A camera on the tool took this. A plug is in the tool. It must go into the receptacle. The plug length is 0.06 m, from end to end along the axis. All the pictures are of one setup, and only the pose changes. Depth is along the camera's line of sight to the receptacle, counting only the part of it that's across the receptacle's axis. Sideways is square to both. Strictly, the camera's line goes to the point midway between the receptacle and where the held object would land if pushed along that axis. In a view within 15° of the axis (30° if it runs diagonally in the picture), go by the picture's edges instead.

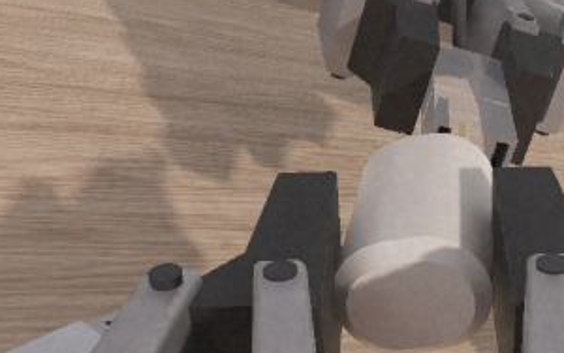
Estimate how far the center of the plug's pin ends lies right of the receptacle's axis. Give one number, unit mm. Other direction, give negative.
-7

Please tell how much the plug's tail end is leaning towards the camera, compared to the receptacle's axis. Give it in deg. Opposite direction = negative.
+1

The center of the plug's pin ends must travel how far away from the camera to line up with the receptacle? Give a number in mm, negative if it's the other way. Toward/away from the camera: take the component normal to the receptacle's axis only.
+8

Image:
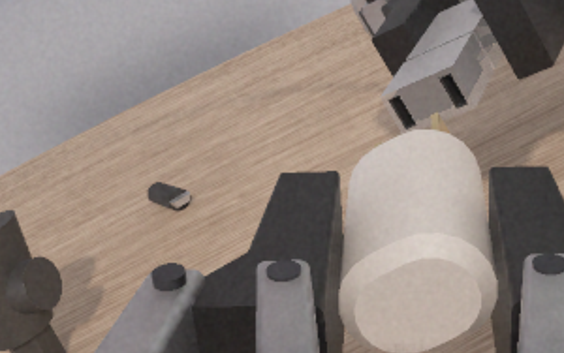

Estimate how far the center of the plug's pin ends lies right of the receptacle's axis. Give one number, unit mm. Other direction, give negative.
+1

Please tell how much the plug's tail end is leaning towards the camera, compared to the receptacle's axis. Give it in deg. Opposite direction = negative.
+11

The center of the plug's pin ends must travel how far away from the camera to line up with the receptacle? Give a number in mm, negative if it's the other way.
-1

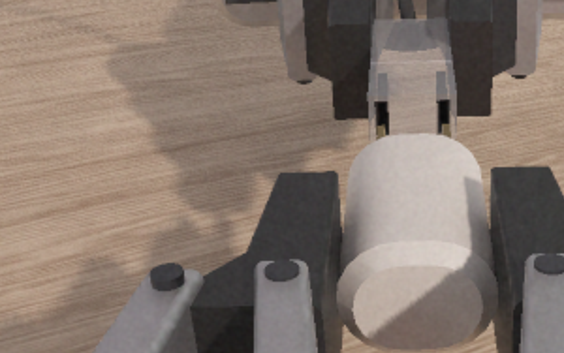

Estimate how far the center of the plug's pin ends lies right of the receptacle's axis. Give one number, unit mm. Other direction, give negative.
0

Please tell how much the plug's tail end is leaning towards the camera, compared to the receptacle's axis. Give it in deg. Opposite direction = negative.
0

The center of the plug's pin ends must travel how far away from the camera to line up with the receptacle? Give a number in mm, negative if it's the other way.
0

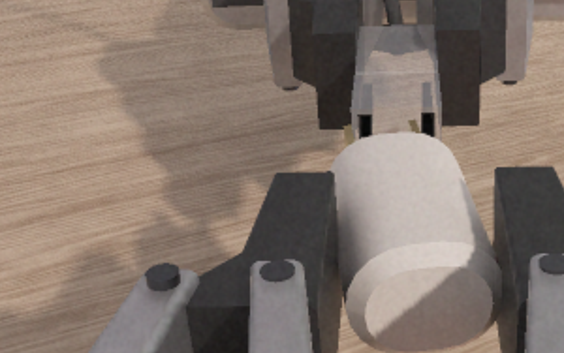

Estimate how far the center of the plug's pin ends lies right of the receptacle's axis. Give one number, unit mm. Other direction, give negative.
-3

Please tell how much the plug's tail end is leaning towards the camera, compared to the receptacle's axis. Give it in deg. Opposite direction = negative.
0

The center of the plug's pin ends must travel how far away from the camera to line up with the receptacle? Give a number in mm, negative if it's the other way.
+1

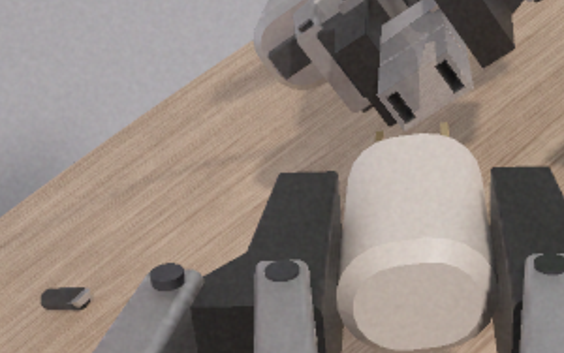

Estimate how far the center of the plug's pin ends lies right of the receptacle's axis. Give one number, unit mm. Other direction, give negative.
-3

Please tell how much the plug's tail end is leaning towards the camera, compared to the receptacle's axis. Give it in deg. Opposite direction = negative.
0

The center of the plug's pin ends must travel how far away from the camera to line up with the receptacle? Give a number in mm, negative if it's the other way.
-2

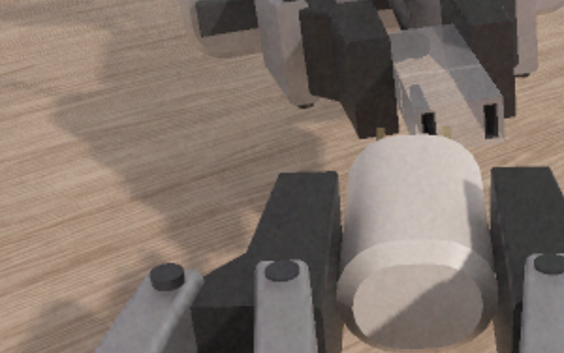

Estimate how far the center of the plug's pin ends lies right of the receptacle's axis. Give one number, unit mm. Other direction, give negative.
-10

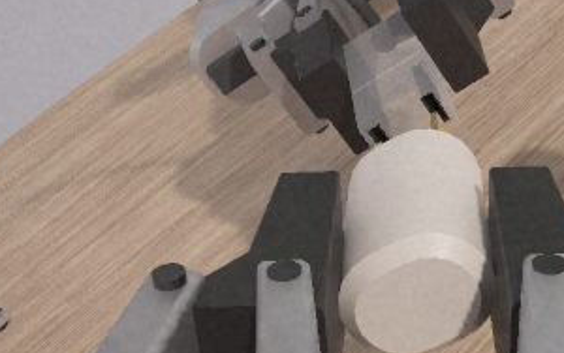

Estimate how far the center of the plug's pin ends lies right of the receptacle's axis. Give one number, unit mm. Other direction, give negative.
0

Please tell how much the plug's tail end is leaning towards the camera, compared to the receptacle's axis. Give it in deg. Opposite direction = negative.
+3

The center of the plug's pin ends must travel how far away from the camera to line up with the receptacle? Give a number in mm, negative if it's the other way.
0

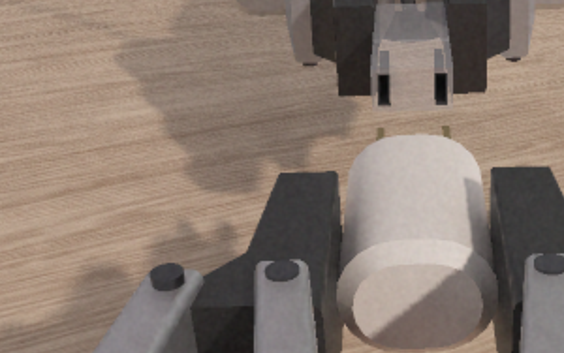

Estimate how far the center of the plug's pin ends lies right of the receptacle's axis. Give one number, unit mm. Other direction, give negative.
0

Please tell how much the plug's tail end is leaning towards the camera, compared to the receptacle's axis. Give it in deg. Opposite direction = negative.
0

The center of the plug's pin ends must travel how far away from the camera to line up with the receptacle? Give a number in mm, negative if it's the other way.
0
